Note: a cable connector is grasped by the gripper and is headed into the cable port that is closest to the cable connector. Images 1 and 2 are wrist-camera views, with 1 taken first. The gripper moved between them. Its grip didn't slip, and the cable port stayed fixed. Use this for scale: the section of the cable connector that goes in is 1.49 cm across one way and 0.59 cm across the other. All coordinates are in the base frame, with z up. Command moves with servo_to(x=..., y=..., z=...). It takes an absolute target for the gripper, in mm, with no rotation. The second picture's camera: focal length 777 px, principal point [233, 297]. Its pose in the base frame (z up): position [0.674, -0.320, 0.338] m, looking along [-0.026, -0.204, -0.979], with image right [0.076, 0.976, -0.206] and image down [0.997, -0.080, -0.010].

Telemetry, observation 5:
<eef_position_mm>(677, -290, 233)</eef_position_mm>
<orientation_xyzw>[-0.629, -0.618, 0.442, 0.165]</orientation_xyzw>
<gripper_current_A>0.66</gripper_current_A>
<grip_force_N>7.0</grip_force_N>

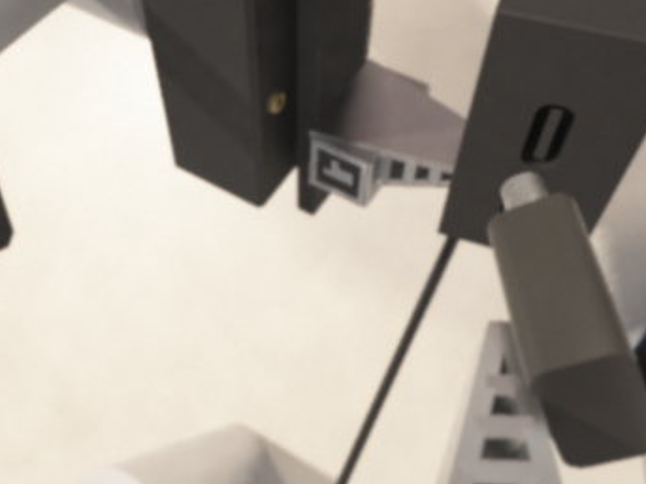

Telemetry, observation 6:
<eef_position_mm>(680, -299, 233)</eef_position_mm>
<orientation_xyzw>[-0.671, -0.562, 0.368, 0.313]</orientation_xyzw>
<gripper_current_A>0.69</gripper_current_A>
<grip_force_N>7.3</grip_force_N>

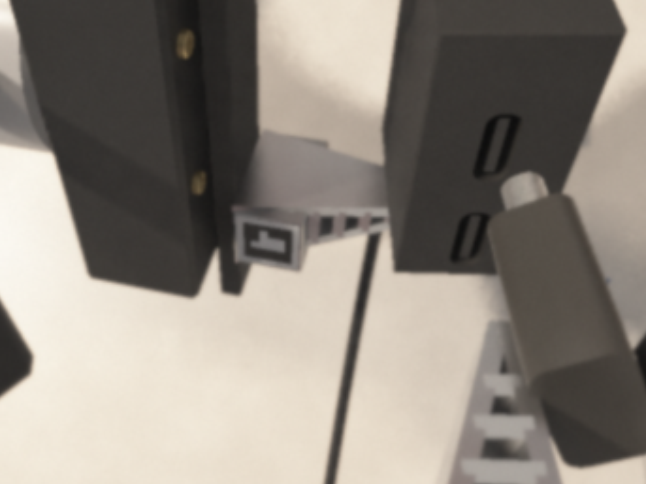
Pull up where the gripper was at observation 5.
(677, -290, 233)
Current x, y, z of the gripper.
(680, -299, 233)
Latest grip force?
7.3 N
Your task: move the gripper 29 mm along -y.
servo_to(x=680, y=-328, z=233)
